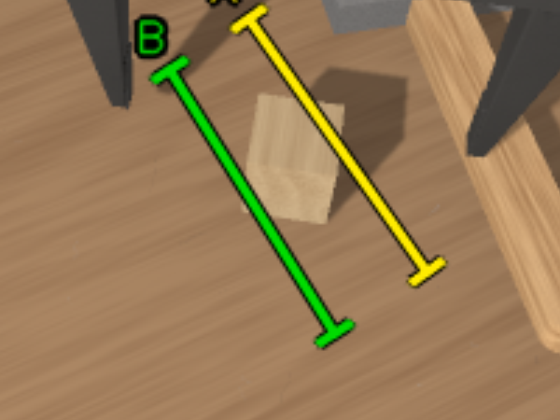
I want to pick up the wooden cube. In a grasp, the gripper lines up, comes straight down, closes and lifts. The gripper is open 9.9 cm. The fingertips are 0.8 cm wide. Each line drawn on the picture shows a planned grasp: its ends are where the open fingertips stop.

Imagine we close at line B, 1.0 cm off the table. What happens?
It slips out as the fingers close.
